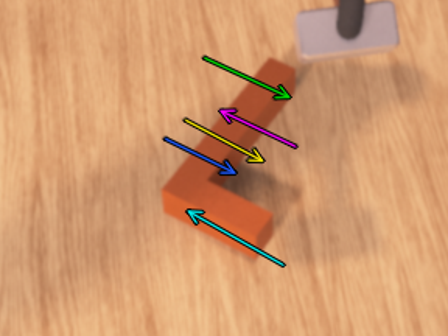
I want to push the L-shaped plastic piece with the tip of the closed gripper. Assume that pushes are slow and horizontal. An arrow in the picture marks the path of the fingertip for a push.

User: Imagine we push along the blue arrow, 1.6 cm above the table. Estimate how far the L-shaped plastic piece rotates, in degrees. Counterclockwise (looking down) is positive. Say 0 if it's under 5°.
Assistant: 26
